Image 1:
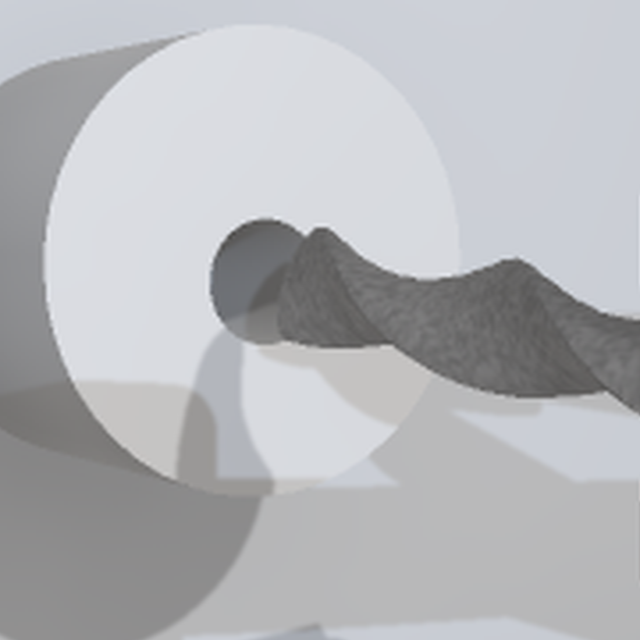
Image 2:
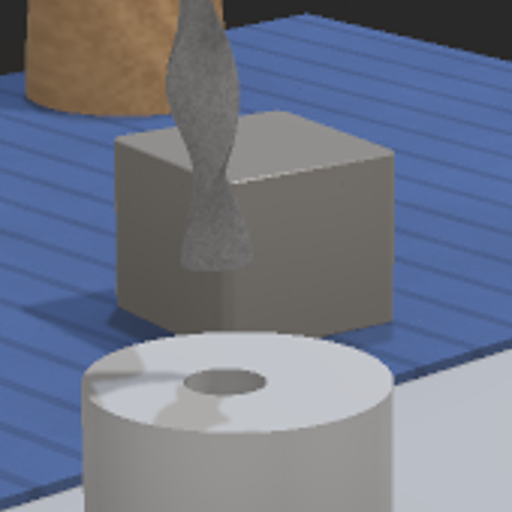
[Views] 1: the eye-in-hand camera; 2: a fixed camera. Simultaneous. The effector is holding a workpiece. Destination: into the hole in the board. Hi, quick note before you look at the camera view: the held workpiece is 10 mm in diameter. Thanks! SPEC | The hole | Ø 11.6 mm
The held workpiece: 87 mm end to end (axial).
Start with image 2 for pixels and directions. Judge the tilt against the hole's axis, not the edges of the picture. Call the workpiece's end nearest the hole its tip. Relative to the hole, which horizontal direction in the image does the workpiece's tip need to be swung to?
Left
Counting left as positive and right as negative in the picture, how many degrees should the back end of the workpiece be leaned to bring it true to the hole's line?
-4°
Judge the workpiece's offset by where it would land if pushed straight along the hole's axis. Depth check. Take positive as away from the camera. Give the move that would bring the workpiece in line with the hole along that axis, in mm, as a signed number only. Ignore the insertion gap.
-4.7
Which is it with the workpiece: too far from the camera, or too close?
Too far from the camera, 4.7 mm.
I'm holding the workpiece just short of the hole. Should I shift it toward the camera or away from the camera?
I should shift it toward the camera.
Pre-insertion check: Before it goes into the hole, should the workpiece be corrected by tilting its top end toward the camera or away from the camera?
Its top end should be tilted 5° away from the camera.
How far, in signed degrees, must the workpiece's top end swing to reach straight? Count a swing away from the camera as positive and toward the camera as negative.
+5°
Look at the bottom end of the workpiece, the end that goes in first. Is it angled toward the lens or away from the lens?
away
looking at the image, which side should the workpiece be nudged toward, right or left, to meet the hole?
right
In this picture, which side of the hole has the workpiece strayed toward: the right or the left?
It has strayed toward the left.
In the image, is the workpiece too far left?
Yes
